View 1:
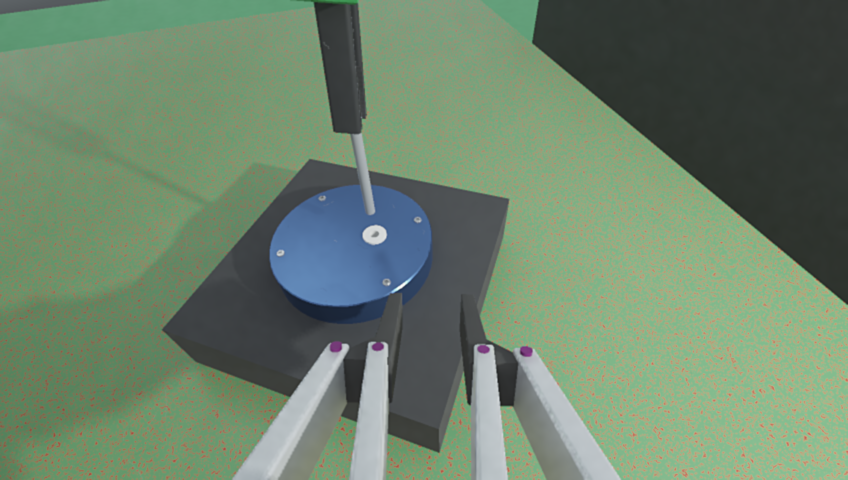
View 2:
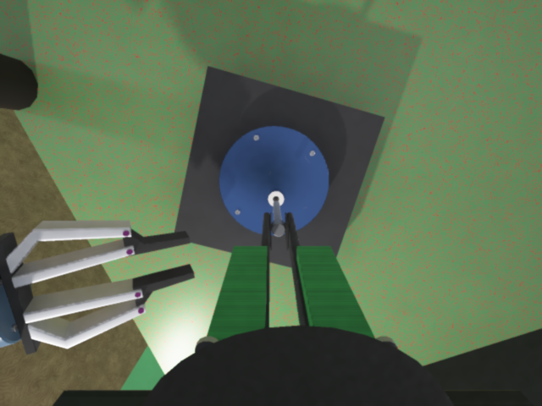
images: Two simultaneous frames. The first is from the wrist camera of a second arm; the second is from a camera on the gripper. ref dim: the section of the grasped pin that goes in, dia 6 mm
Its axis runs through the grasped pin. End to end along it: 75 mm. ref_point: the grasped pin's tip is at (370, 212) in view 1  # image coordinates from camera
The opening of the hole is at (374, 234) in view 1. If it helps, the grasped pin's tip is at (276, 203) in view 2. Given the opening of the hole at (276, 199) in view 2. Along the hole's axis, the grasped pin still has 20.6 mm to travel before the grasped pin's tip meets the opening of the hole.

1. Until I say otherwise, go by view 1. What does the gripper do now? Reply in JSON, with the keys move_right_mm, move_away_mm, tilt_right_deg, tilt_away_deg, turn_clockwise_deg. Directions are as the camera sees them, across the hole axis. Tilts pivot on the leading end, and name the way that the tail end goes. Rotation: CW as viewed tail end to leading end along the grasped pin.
{"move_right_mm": 0.0, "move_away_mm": 0.2, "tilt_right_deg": 0, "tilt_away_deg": 0, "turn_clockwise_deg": 0}
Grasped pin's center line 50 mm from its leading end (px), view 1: (358, 145)
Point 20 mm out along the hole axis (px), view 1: (370, 212)
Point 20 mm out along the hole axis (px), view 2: (276, 203)
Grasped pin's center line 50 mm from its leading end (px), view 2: (277, 218)
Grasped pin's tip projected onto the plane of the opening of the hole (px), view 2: (275, 199)
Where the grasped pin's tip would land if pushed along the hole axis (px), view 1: (374, 234)
